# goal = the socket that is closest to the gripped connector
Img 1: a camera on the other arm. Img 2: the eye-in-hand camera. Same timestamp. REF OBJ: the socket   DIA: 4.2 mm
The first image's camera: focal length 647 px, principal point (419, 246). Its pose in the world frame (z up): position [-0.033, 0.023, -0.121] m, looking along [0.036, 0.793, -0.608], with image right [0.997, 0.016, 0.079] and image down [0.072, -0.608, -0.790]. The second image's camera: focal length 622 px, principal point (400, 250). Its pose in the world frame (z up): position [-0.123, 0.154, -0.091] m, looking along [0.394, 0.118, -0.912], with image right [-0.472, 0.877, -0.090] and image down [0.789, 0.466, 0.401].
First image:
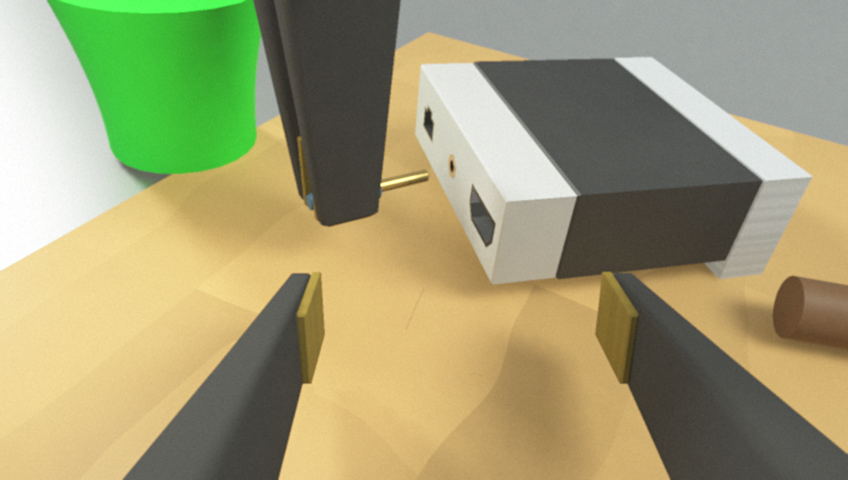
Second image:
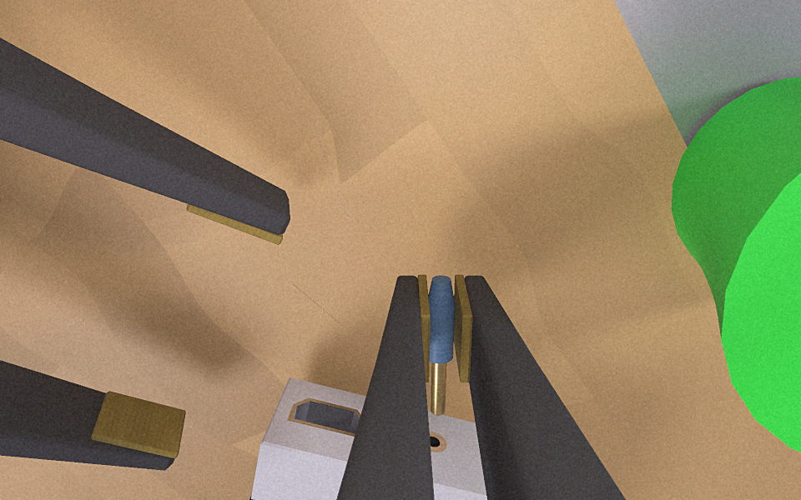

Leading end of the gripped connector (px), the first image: (427, 175)
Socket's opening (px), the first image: (452, 166)
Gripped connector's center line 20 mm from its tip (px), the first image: (371, 188)
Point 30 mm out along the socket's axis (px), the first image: (361, 172)
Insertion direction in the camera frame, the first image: [0.97, -0.09, 0.24]
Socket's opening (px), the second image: (432, 441)
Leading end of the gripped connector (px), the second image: (437, 412)
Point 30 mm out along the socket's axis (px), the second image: (461, 353)
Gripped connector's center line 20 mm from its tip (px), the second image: (439, 349)
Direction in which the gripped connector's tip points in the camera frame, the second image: [0.00, 0.93, 0.37]
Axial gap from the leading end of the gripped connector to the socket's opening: 8.4 mm
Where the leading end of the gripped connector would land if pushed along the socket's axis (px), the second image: (430, 435)
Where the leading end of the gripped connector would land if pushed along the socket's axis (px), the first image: (451, 173)

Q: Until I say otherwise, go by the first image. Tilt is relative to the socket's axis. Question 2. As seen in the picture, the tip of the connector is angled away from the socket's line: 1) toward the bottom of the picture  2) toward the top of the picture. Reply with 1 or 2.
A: 2

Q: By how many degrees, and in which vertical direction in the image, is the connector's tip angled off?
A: 8° up

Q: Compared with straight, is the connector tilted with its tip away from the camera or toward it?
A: It's tilted with its tip away from the camera.

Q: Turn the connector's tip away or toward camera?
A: toward
